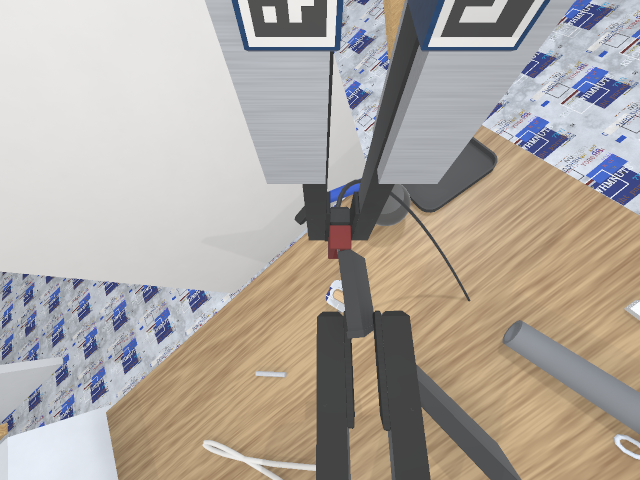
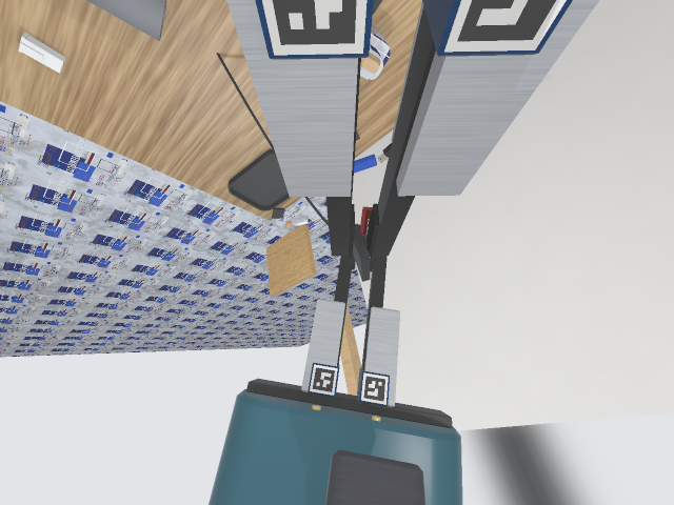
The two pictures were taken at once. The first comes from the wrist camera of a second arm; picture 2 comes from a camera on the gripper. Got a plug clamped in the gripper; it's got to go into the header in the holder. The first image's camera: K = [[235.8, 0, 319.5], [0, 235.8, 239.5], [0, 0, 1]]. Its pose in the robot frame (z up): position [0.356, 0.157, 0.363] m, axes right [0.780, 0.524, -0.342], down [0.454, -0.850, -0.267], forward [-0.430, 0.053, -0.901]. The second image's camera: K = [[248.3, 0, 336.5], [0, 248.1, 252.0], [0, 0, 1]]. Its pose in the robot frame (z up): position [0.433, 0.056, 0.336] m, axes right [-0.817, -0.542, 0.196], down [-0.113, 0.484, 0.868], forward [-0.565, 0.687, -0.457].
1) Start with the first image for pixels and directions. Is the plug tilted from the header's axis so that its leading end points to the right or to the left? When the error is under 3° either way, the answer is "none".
left
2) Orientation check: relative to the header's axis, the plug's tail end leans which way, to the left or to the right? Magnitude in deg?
right, 6°
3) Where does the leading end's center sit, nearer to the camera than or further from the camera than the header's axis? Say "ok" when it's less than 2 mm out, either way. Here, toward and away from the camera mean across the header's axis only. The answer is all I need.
nearer
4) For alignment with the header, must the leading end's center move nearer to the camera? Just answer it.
no
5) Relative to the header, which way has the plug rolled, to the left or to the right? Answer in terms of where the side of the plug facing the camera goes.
left
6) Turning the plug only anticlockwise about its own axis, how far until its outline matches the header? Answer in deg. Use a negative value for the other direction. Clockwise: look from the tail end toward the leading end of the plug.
-23
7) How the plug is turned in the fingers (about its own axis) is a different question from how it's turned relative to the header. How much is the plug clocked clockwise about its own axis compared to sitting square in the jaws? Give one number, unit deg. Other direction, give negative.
-14
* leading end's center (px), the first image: (352, 254)
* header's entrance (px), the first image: (338, 254)
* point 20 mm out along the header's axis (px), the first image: (339, 289)
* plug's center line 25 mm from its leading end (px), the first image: (362, 320)
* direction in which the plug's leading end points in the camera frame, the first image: [-0.11, -0.96, 0.26]
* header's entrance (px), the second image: (368, 222)
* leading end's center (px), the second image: (360, 265)
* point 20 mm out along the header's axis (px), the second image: (371, 205)
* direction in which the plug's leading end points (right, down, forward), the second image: [0.11, 0.49, 0.86]
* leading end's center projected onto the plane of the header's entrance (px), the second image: (359, 271)
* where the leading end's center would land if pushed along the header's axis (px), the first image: (351, 233)
